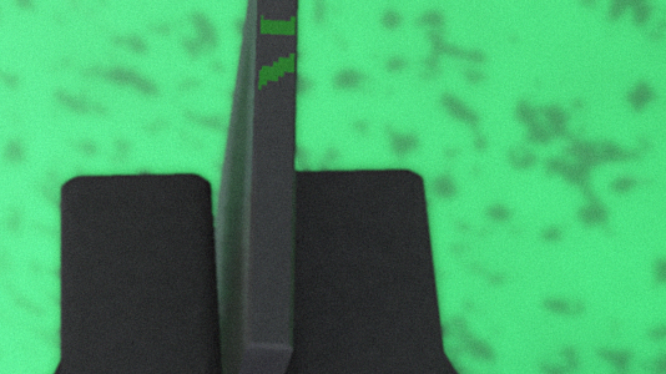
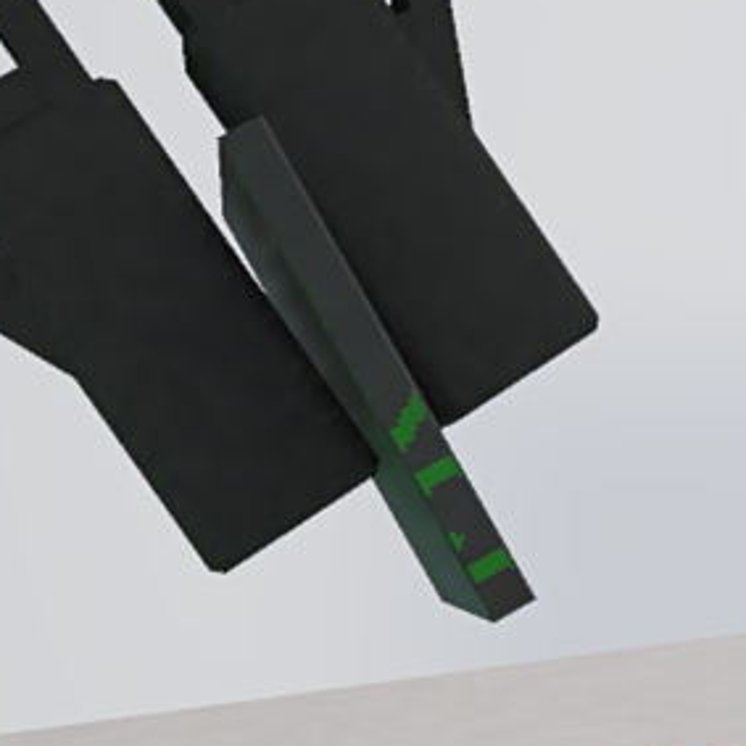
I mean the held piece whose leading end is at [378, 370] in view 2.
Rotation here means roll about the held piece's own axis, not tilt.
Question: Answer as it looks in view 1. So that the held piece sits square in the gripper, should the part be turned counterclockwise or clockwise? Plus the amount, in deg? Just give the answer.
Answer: Counterclockwise, 5 degrees
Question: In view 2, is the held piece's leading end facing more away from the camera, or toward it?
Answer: Toward
